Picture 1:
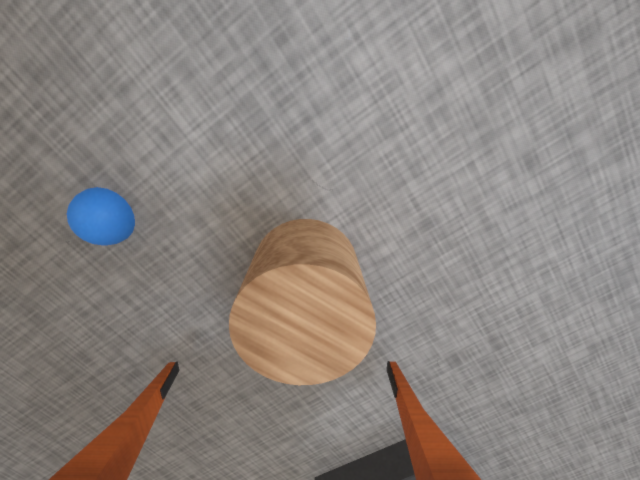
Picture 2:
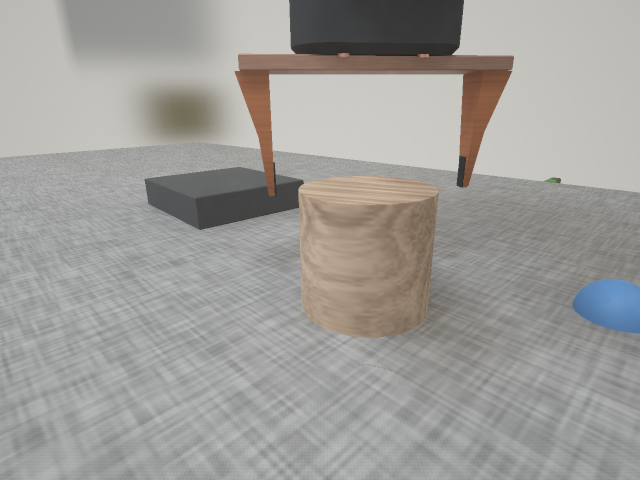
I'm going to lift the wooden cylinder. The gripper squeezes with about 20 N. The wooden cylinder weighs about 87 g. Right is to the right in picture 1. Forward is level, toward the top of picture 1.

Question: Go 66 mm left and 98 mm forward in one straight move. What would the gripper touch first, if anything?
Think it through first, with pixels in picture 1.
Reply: Path of the gripper's tip: (283, 365) to (65, 134)
Height above the table: 48 mm to 48 mm
After 18 mm, a finger hits the wooden cylinder at (370, 345).
Answer: The wooden cylinder
